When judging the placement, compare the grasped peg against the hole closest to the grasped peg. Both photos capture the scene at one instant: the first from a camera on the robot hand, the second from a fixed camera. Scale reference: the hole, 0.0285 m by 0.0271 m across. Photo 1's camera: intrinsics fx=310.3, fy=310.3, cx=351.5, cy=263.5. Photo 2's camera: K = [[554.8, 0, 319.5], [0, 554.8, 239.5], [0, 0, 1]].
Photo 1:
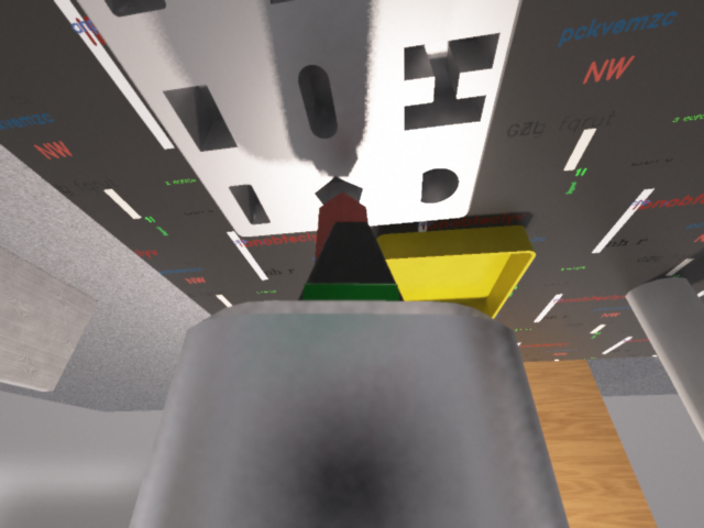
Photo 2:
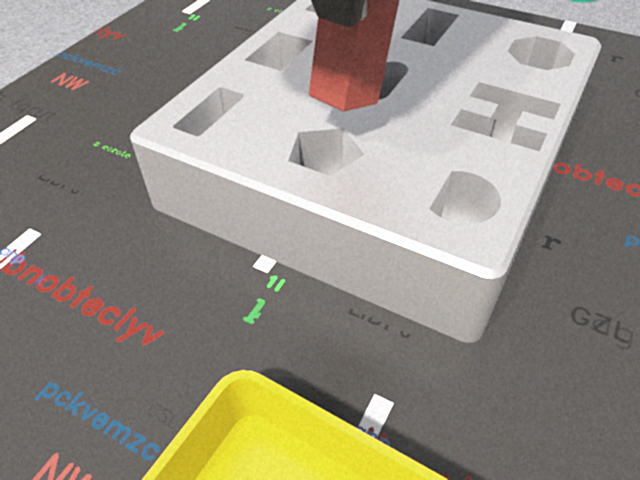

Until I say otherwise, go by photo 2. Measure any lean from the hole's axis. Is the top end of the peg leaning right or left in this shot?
Right.
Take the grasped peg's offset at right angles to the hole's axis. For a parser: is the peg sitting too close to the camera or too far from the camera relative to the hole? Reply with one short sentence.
It is too far from the camera.
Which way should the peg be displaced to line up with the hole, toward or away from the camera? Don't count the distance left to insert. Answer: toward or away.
toward
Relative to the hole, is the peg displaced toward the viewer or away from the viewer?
Away from the viewer
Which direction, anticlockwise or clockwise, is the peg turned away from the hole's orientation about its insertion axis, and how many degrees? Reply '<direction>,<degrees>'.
clockwise,8
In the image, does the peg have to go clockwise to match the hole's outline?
No.
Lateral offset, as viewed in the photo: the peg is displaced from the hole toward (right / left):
Right
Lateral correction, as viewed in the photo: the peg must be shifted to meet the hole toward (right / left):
Left
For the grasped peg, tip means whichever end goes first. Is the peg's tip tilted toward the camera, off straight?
Yes.
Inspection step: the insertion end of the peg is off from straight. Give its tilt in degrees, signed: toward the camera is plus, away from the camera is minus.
8°
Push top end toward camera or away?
toward
